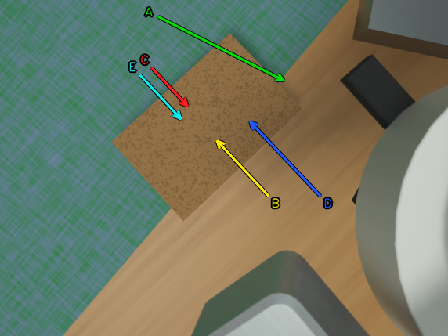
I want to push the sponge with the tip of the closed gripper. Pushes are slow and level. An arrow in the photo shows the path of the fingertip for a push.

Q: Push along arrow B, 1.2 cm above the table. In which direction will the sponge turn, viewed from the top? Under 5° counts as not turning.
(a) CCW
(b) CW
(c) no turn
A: c
